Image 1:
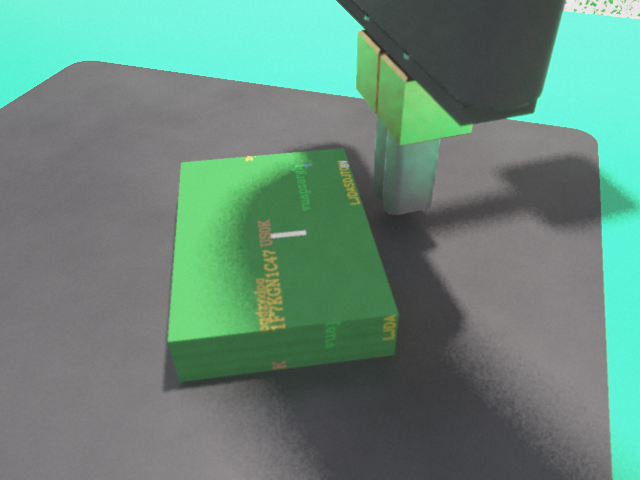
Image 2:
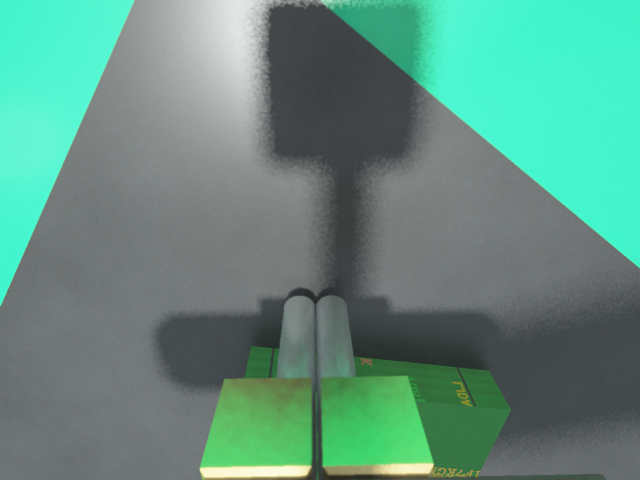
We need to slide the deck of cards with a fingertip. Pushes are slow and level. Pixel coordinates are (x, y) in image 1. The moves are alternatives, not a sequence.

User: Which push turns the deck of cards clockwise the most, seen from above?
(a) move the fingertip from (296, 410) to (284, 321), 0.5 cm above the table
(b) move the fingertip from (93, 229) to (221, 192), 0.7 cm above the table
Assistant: (b)
